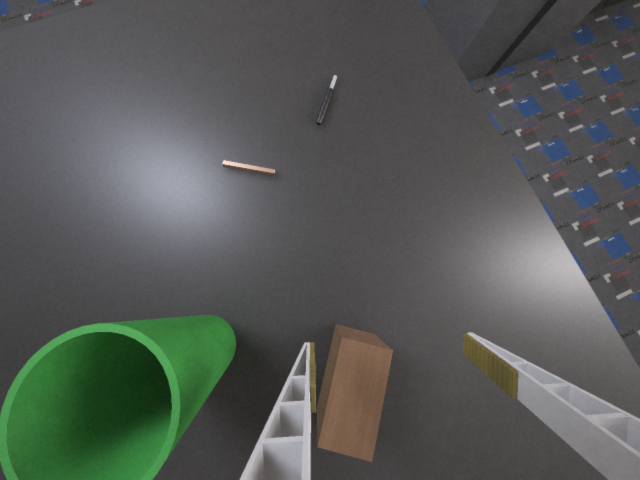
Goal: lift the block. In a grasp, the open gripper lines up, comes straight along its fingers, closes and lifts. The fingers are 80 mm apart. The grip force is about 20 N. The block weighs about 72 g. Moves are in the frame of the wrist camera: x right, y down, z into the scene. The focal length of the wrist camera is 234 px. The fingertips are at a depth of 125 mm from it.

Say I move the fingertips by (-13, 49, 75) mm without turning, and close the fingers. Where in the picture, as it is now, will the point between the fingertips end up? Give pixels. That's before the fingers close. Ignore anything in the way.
(347, 365)

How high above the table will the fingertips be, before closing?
4 mm

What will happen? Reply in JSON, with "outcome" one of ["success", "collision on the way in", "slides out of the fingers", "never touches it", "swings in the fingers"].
{"outcome": "success"}
